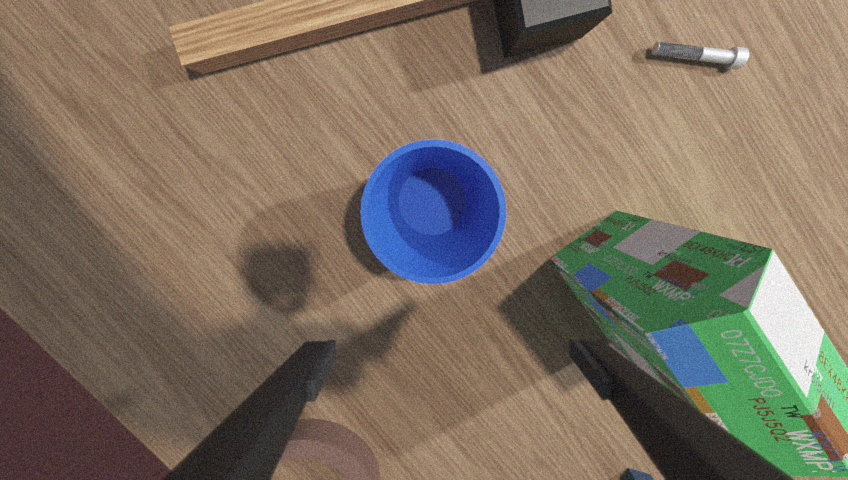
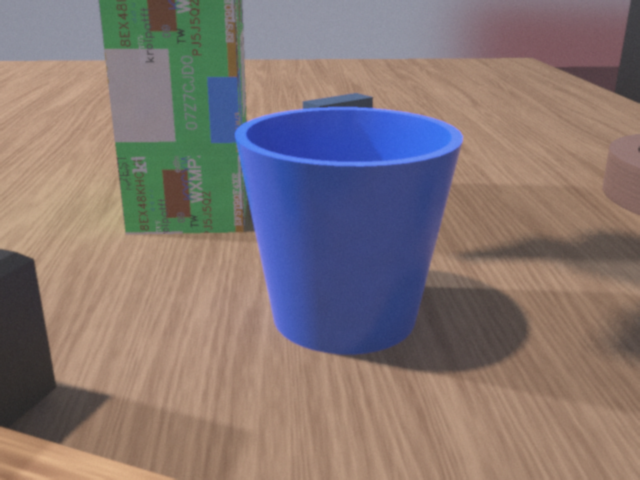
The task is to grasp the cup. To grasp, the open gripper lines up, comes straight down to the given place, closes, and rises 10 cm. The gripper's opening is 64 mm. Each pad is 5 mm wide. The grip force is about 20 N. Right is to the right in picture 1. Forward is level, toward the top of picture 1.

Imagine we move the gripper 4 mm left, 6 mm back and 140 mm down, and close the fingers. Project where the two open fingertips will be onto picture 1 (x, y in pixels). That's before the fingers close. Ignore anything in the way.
(382, 253) and (483, 252)

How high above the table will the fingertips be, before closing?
30 mm

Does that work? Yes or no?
No
